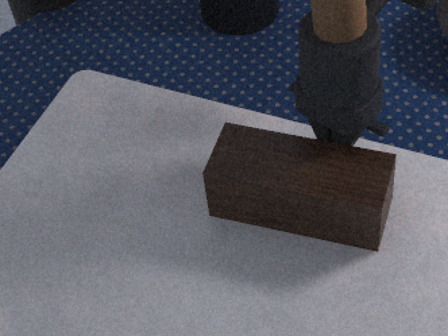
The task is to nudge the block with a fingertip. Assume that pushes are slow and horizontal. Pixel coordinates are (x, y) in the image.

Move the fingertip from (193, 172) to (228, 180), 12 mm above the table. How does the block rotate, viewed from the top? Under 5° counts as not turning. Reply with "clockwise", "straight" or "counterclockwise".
straight
